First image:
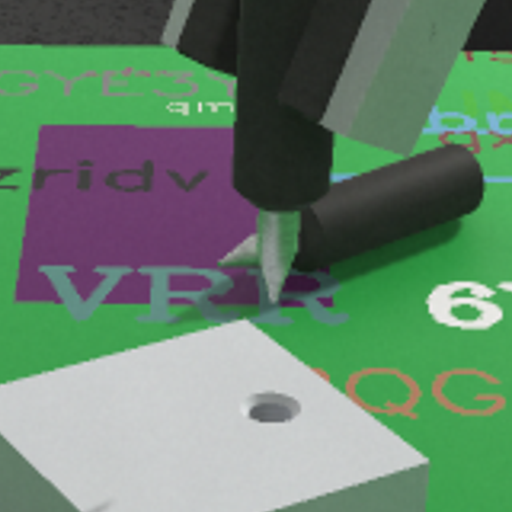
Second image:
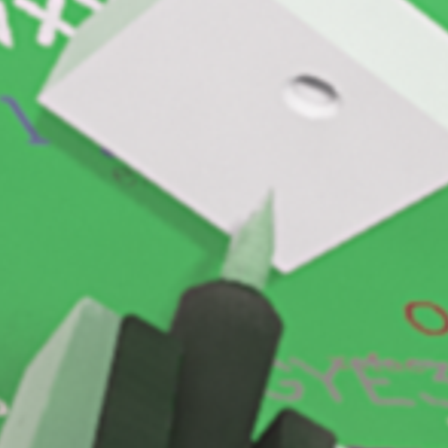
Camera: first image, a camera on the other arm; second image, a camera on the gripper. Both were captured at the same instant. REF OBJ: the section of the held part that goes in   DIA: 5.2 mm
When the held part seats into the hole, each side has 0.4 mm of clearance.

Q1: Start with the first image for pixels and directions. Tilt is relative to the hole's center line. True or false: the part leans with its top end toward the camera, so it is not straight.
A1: True

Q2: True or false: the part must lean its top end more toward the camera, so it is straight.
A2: False

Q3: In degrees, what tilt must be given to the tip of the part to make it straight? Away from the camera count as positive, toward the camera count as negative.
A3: -3°
